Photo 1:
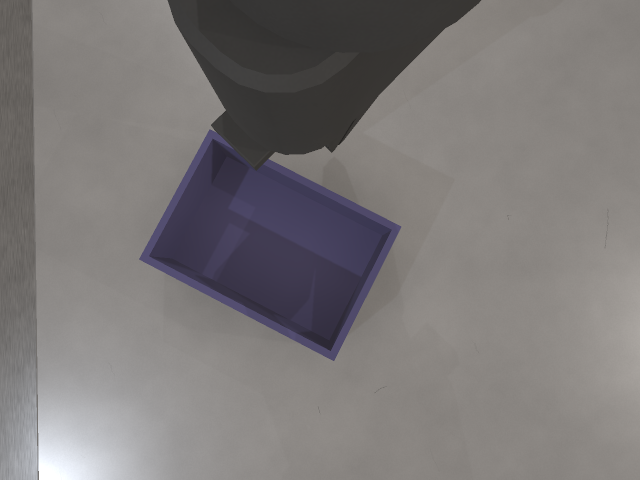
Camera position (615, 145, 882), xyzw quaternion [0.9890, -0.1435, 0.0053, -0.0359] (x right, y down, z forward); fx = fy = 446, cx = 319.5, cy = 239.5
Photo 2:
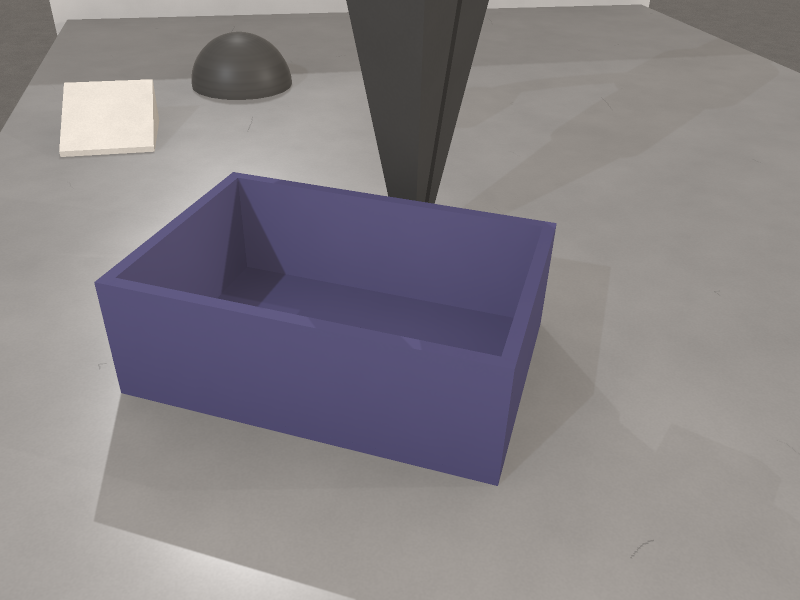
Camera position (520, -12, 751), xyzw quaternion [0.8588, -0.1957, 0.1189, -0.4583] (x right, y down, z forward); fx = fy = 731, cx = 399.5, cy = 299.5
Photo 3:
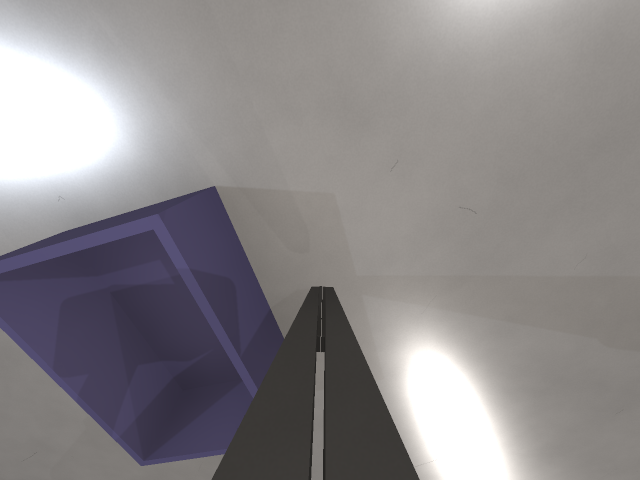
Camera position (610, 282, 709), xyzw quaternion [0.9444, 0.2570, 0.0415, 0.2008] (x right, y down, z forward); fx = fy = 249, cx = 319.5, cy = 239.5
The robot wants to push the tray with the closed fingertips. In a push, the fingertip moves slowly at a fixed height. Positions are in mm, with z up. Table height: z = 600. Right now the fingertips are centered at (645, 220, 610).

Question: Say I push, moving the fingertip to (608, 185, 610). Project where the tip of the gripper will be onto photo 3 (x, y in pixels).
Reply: (223, 310)

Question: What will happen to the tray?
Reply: It slides along with almost no turn.

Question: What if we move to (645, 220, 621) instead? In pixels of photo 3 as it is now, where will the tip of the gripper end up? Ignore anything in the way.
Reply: (321, 307)
